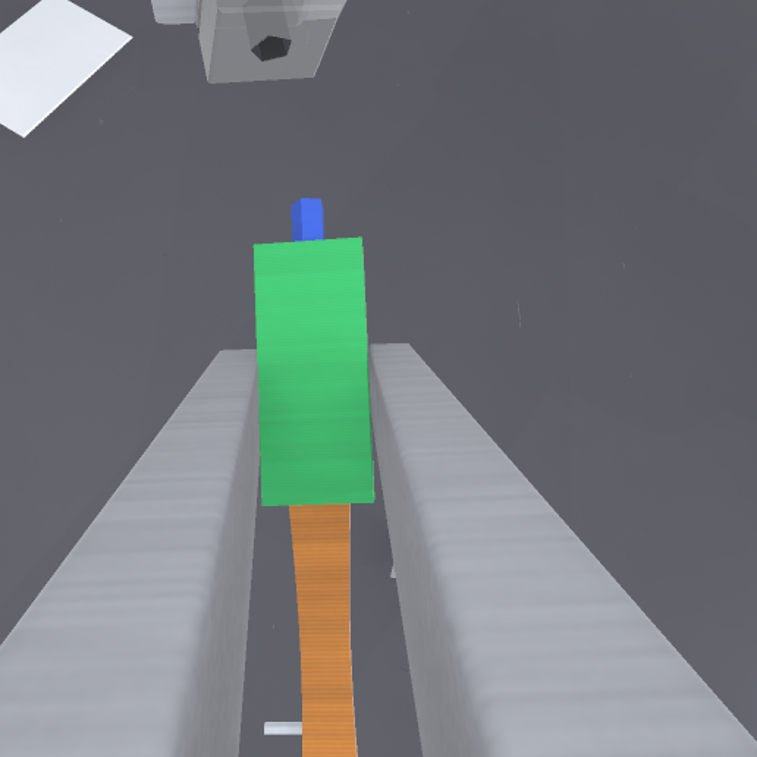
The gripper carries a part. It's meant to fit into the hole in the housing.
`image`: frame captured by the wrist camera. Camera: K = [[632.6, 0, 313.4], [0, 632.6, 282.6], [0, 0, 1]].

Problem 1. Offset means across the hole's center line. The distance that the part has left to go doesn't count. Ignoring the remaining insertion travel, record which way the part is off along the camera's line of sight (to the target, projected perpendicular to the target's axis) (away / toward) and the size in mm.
Away, 9 mm
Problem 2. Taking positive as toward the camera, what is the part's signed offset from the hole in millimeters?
-9 mm
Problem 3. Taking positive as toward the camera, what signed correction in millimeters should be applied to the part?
+9 mm
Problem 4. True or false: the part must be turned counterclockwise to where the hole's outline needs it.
False
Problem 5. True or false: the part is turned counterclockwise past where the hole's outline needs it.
True
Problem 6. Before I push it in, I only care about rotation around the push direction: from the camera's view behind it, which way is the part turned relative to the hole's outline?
Counterclockwise
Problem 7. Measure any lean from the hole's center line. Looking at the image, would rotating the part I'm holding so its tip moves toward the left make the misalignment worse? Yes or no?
No
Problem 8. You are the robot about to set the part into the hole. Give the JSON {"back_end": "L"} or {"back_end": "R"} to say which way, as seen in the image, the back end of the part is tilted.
{"back_end": "L"}
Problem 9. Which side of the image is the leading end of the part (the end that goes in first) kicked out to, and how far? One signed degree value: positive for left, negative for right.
-10°
